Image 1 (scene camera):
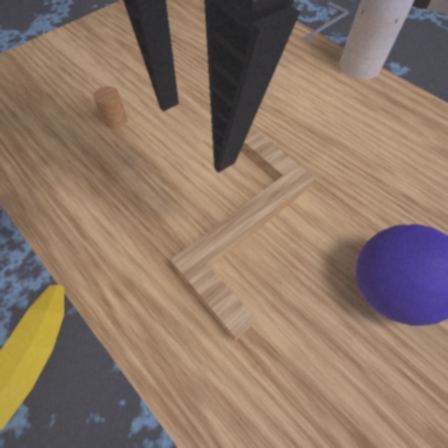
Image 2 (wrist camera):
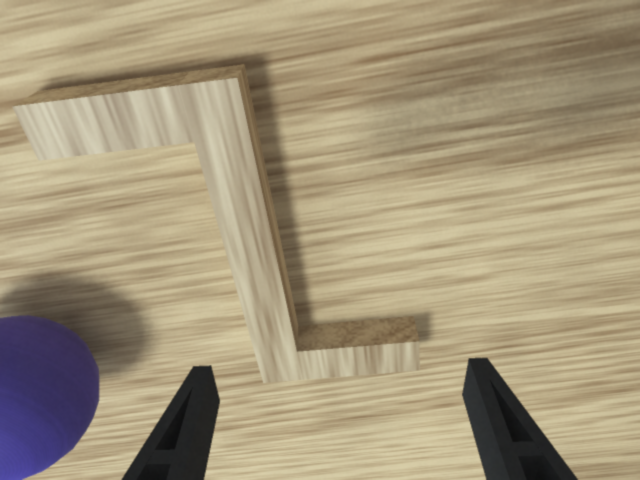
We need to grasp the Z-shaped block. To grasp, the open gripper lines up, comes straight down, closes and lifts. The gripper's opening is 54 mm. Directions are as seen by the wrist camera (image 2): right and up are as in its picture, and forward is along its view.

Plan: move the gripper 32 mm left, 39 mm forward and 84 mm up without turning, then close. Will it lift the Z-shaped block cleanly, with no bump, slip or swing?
No.

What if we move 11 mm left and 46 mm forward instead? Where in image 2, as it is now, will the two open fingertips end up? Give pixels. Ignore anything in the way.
(211, 339) and (384, 334)

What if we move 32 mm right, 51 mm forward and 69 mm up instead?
(348, 122) and (515, 115)

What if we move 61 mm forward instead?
(254, 331) and (411, 326)
